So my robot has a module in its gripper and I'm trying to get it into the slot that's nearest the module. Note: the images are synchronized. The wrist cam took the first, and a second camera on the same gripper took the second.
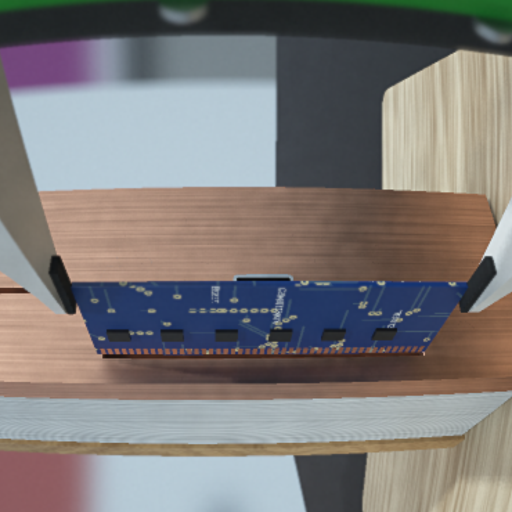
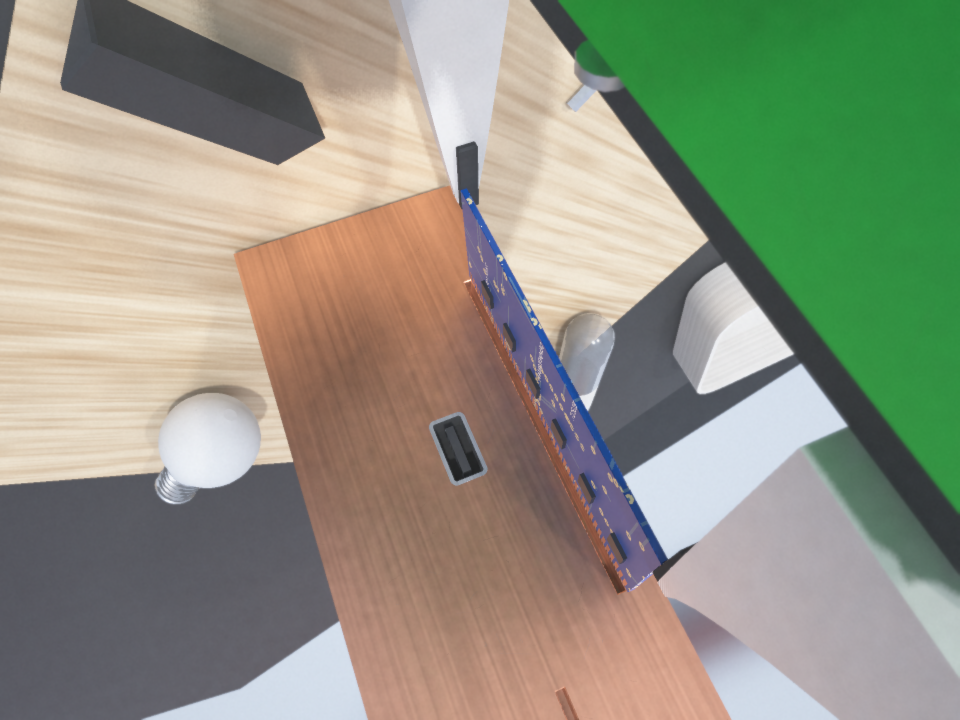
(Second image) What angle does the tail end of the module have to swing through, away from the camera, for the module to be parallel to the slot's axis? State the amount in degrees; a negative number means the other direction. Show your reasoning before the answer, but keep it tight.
Leading end at (541, 413)
30 mm back along its center line: (547, 358)
If it were straight, that would be at (551, 357)
The difference has a component of 2.2 px closer to the camera
At about 4.09 px/mm, that's 2.2 / 4.09 = 0.5 mm
Its tail end leans asin(0.5 / 30) = 1° that way, so its leading end points farther from the camera
=> 1

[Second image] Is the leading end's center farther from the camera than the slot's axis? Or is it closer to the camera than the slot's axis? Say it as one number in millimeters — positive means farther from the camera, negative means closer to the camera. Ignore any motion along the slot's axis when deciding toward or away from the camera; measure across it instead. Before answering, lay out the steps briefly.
The second image: leading end at (541, 413), slot at (534, 417)
The first image: leading end at (264, 352), slot at (267, 354)
Let g be the gap along the axis, d the offset away from the second image's camera, and s the offset to the right in the second image
s ≈ 1.4 mm
In the second image it looks 1.3 mm out along the axis: 0.4 g + 0.92 d - 0.01 s = 1.3
In the first image it looks 0.5 mm out along the axis: 0.41 g - 0.33 d - 0.85 s = 0.5
Solving: g = 3.9 mm, d = -0.3 mm
=> -0.3

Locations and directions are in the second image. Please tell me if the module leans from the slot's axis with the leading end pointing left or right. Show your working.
Leading end at (541, 413)
30 mm back along its center line: (547, 358)
If it were straight, that would be at (551, 357)
The difference has a component of 4.2 px left
At about 4.7 px/mm, that's 4.2 / 4.7 = 0.9 mm
Its tail end leans asin(0.9 / 30) = 2° that way, so its leading end points right
=> right
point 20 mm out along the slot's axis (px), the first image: (273, 322)
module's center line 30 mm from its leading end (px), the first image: (274, 296)
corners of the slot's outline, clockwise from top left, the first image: (110, 351), (416, 348), (417, 355), (109, 357)
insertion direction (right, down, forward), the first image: [0.01, 0.47, 0.88]
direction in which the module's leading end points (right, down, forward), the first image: [0.01, 0.50, 0.87]
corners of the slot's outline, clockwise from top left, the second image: (466, 287), (473, 285), (621, 581), (613, 585)
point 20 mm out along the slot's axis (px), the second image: (540, 383)
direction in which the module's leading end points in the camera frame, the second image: [0.04, 0.46, 0.89]
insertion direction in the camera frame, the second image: [0.01, 0.47, 0.88]
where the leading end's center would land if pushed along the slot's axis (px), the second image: (540, 419)
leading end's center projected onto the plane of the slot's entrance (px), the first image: (263, 357)

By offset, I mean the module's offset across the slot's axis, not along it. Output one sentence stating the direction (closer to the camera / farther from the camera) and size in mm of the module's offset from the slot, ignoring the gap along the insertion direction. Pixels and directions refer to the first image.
The module is 1.2 mm closer to the camera.

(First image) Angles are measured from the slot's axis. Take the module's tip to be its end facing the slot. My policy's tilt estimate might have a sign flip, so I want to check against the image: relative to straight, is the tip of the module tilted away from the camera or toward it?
The tip is tilted toward the camera.
